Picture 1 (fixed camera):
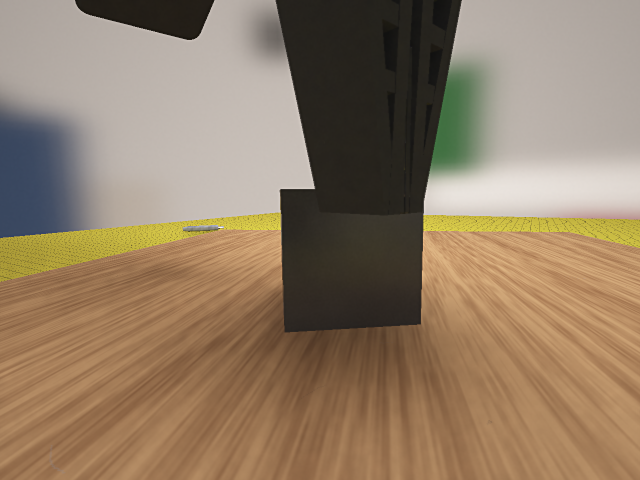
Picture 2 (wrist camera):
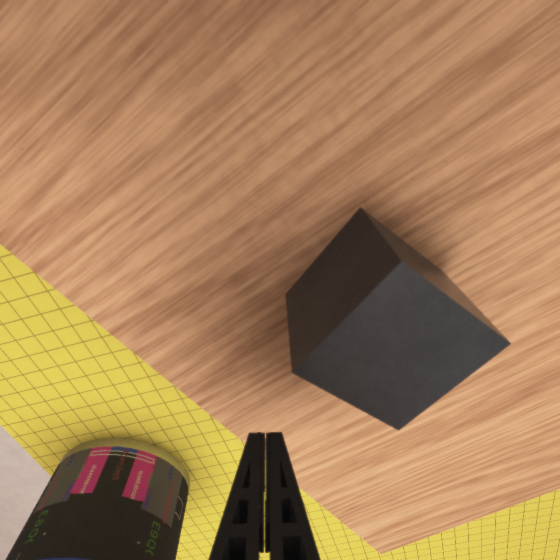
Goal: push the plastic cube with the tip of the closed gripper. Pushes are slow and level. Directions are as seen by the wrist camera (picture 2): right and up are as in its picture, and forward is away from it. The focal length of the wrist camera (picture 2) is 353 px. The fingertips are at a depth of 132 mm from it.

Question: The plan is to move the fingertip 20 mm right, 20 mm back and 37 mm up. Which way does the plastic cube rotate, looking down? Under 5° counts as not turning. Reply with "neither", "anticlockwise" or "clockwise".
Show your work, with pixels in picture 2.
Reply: The push goes from (265, 447) to (325, 359).
In picture 2, it goes mostly up.
The center of mass is at (378, 314). Projected to the push's height, it's at (394, 347).
The push's line passes left of the center of mass.
Pushing up, left of the center of mass, turns it clockwise.
Answer: clockwise
